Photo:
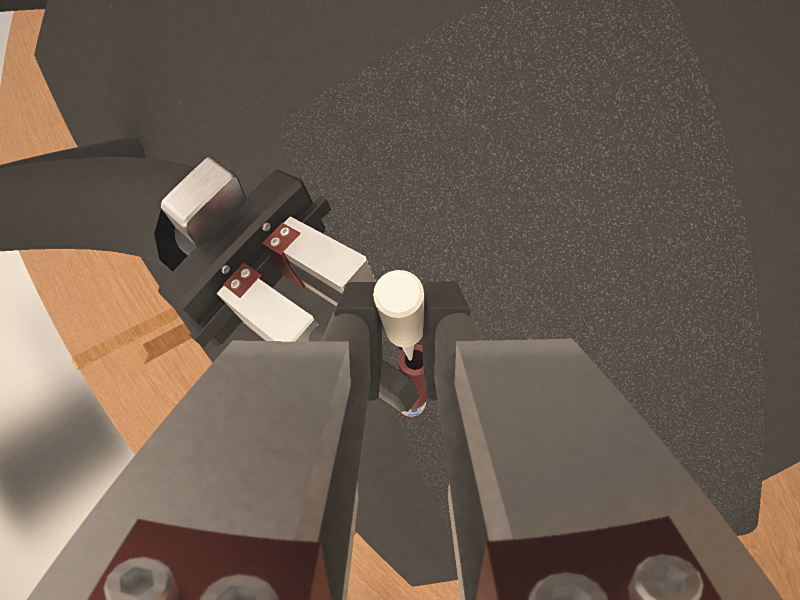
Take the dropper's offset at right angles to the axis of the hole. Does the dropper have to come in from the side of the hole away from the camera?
No

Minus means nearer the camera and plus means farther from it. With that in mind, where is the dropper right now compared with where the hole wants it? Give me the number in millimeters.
-1.3 mm

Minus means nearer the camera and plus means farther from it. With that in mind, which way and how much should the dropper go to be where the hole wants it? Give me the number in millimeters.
+1.3 mm

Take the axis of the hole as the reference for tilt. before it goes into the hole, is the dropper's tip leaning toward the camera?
no

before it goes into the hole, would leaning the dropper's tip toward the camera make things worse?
no

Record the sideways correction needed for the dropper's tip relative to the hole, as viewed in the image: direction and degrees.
Left, 2°

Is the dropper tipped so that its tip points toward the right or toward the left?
Its tip points toward the right.

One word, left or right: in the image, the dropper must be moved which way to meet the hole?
right

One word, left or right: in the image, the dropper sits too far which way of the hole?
left

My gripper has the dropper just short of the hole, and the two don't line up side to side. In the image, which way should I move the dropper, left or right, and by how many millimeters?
Right, 2.0 mm
